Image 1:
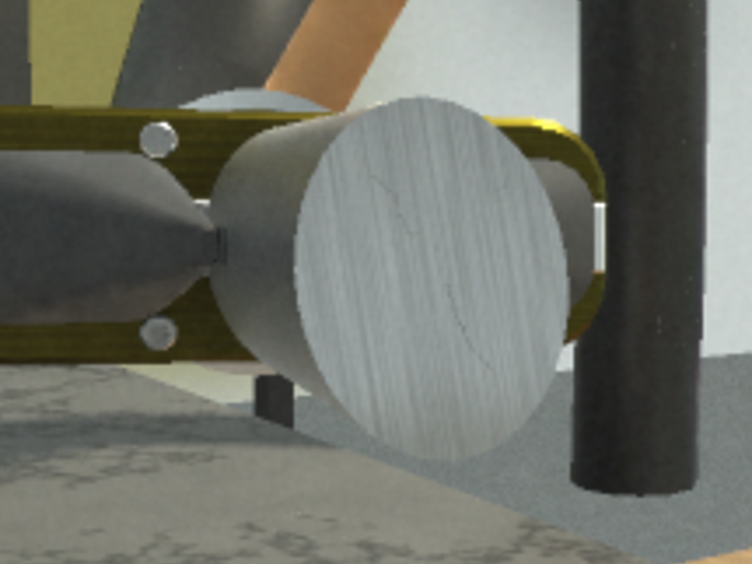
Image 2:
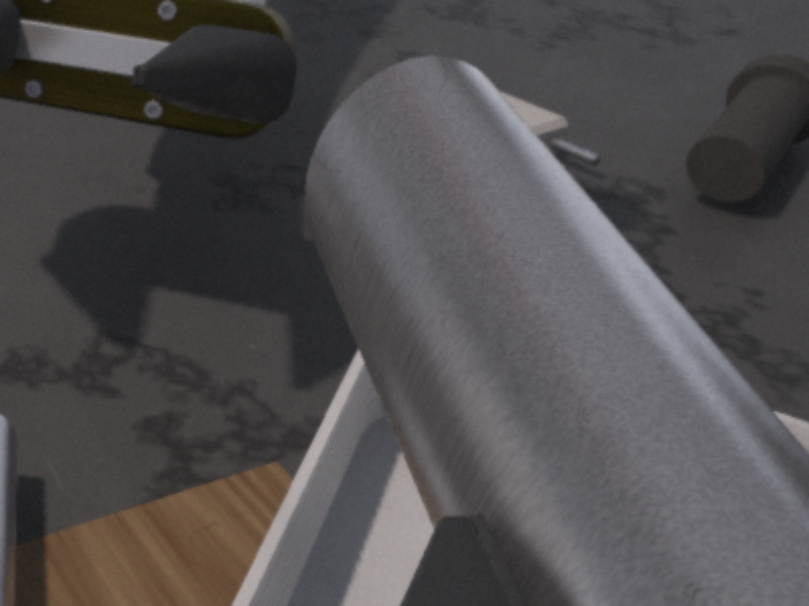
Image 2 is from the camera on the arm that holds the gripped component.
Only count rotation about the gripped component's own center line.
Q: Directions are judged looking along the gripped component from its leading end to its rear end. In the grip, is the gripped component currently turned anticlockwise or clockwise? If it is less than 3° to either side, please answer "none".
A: Anticlockwise
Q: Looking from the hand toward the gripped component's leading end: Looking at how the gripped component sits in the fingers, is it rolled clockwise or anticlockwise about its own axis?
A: Clockwise
